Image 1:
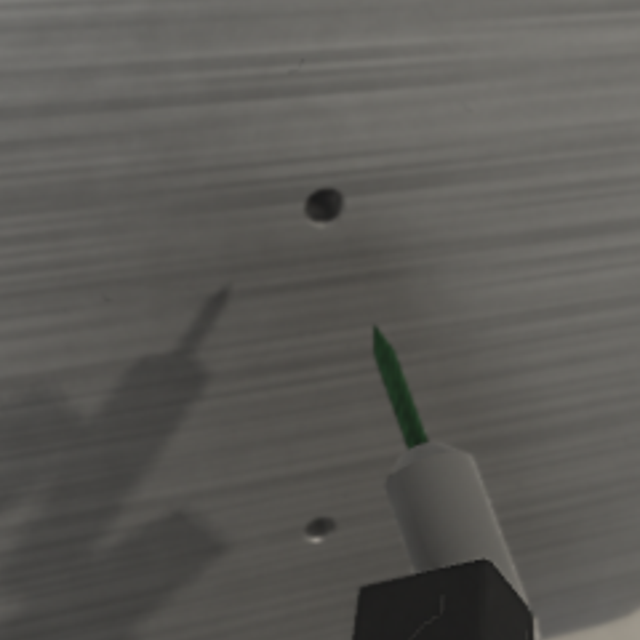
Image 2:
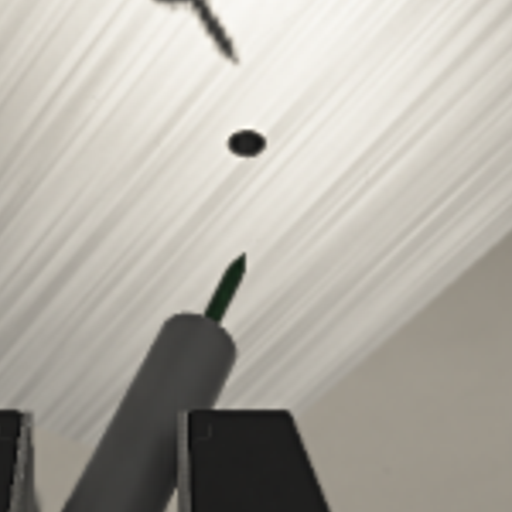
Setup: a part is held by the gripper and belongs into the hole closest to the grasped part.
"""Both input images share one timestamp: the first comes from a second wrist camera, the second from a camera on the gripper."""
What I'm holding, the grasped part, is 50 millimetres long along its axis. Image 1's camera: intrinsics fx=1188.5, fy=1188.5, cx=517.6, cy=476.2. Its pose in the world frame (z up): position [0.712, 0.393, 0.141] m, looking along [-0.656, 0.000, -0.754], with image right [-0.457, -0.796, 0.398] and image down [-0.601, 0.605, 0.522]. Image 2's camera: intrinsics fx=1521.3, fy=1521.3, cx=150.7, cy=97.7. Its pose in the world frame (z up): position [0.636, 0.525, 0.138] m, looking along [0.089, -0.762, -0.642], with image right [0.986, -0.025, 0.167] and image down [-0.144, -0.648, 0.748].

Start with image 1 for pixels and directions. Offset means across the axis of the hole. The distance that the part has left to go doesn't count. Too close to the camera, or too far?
Too far.
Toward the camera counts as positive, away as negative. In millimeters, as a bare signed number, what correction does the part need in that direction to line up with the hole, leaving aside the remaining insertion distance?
0.7
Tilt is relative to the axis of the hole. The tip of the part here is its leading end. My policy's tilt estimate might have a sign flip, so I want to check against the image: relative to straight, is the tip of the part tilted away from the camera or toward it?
The tip is tilted toward the camera.
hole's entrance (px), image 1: (324, 208)
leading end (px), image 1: (374, 326)
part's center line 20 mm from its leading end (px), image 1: (450, 532)
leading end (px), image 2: (244, 253)
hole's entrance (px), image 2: (246, 143)
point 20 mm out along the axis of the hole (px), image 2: (250, 281)
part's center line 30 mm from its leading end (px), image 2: (140, 459)
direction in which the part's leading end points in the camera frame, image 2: [0.35, -0.52, 0.78]
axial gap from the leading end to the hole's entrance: 17.0 mm
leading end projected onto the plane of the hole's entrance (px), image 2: (241, 138)
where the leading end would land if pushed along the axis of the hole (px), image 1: (320, 216)
